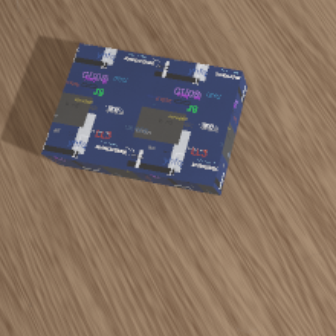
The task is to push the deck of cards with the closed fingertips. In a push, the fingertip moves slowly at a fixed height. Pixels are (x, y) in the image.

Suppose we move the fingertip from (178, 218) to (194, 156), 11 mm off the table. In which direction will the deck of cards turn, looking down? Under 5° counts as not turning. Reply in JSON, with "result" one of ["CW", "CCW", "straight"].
{"result": "CCW"}
